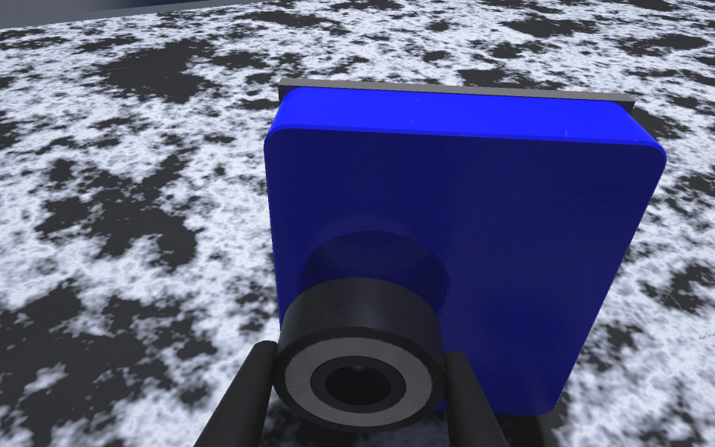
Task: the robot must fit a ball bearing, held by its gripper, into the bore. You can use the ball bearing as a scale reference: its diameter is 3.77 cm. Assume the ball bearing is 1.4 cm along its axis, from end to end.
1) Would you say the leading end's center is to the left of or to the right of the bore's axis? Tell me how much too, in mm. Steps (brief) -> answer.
Leading end at [361, 335], bore at [373, 292]
Gap along the axis ≈ 13.7 mm
Pushed straight in, it lands at [363, 294]
Its miss has a component of 9.4 px left
Scale that way ≈ 3.85 px/mm
Offset = 9.4 / 3.85 = 2.4 mm
Answer: left, 2.4 mm
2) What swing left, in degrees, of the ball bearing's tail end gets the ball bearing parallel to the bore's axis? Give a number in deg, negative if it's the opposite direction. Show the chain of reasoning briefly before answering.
Leading end at [361, 335]
10 mm back along its center line: [359, 370]
If it were straight, that would be at [359, 370]
The difference has a component of 0.7 px left
At about 4.52 px/mm, that's 0.7 / 4.52 = 0.2 mm
Its tail end leans asin(0.2 / 10) = 1° that way, so its leading end points right
Answer: -1
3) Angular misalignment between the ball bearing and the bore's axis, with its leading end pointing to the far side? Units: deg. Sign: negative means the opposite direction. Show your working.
Leading end at [361, 335]
10 mm back along its center line: [359, 370]
If it were straight, that would be at [359, 370]
The difference has a component of 0.6 px to the far side
At about 2.86 px/mm, that's 0.6 / 2.86 = 0.2 mm
Its tail end leans asin(0.2 / 10) = 1° that way, so its leading end points to the near side
Answer: -1
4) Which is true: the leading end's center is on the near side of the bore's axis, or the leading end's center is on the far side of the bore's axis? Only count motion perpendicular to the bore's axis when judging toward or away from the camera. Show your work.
Leading end at [361, 335], bore at [373, 292]
Gap along the axis ≈ 13.7 mm
Pushed straight in, it lands at [363, 294]
Its miss has a component of 3.1 px to the far side
Scale that way ≈ 2.79 px/mm
Offset = 3.1 / 2.79 = 1.1 mm
Answer: far side
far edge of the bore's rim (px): [370, 341]
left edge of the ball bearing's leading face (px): [283, 330]
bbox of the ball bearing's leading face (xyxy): [283, 277, 441, 383]
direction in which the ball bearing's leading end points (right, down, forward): [0.06, -0.60, 0.80]
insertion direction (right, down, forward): [0.05, -0.59, 0.81]
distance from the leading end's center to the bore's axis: 2.7 mm
